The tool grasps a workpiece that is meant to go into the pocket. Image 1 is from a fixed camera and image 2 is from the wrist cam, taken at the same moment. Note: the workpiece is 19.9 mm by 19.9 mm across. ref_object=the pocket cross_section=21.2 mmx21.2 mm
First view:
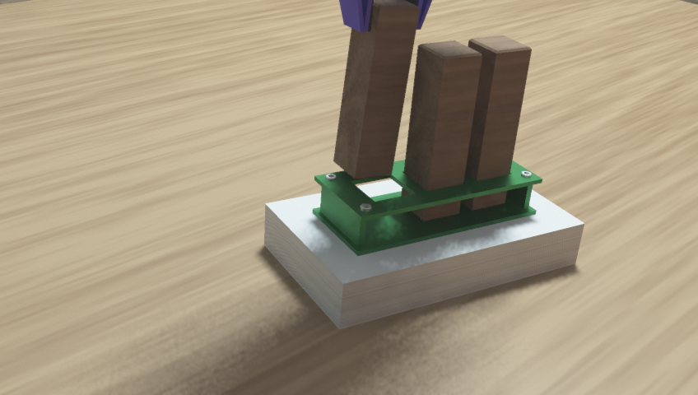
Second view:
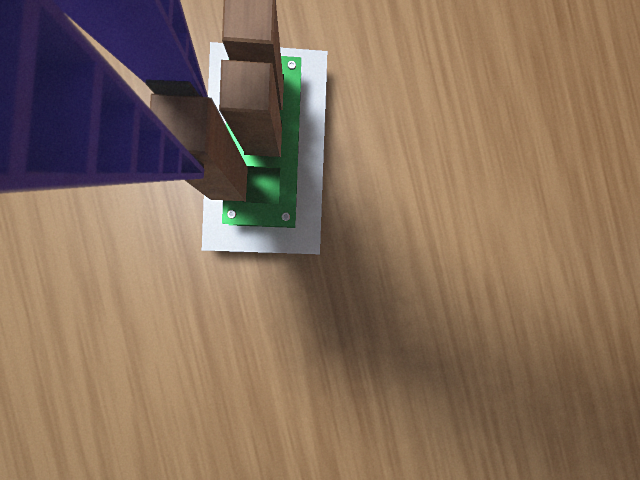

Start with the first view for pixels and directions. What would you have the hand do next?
Tilt the workpiece's back end 3.4° to the left and 2.4° nearer to the camera, pivoting on its bottom. Shift the workpiece 0.0102 m to the right and 0.0148 m nearer to the camera. Then guide it straight in.
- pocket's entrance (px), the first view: (383, 187)
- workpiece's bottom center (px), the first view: (362, 169)
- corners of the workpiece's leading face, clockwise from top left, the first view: (335, 163), (368, 160), (388, 175), (355, 179)
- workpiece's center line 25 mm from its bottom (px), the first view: (369, 118)
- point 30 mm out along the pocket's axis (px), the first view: (389, 125)
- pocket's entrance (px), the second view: (261, 184)
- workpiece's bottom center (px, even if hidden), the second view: (229, 183)
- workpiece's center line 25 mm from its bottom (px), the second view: (218, 170)
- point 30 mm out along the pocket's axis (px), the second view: (254, 173)
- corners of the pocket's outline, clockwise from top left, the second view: (243, 165), (280, 167), (278, 204), (241, 202)
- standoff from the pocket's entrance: 0.0008 m
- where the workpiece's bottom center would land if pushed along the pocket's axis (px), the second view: (229, 184)
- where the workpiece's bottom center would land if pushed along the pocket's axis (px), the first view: (361, 171)
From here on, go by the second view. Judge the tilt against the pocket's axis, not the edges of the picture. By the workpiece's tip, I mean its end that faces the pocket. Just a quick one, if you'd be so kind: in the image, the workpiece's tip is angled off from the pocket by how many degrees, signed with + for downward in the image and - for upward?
+4.1°
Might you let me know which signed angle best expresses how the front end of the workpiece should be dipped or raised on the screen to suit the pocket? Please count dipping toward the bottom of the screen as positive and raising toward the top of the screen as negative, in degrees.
-4.1°
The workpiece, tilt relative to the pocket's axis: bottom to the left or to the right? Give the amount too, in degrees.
0.0°
